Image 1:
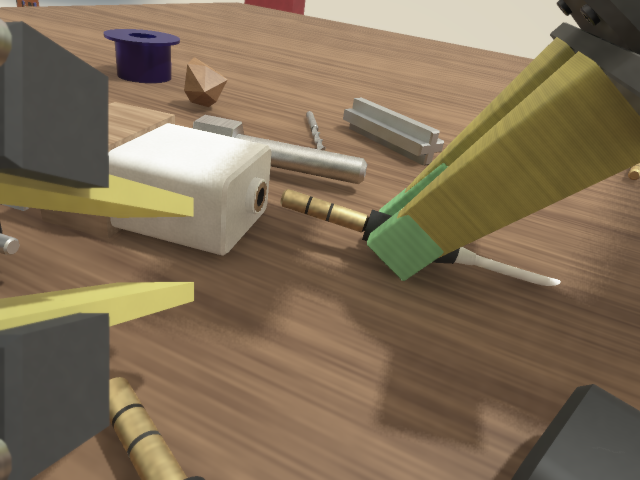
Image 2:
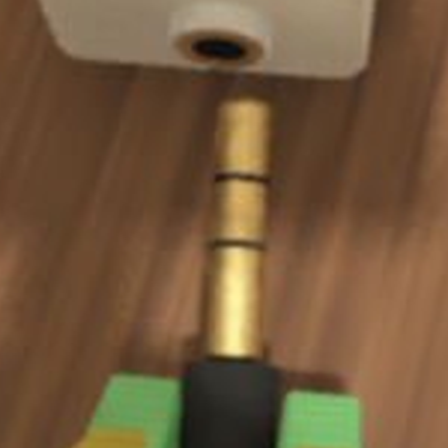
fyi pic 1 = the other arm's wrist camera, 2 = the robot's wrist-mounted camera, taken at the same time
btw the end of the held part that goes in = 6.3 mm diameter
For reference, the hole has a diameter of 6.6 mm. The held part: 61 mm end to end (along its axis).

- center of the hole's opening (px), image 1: (260, 197)
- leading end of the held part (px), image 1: (282, 196)
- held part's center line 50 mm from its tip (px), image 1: (424, 243)
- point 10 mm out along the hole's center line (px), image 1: (288, 203)
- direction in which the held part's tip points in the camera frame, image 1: [-0.95, -0.31, 0.07]
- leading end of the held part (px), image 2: (244, 102)
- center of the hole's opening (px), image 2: (219, 49)
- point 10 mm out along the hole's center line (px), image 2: (210, 128)
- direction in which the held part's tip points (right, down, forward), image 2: [0.05, -0.96, 0.26]
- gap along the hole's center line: 6.5 mm
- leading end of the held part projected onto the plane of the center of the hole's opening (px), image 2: (250, 51)
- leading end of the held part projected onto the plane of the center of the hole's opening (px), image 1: (264, 192)
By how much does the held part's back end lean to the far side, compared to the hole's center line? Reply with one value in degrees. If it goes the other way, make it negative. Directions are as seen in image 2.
+6
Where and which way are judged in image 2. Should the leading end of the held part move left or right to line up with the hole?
left
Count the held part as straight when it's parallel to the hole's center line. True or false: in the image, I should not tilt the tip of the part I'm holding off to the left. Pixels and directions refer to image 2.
True
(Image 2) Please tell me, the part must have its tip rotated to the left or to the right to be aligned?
To the right.
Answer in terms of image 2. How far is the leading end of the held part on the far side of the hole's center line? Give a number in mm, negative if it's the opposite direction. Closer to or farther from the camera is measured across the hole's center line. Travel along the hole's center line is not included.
-0.5
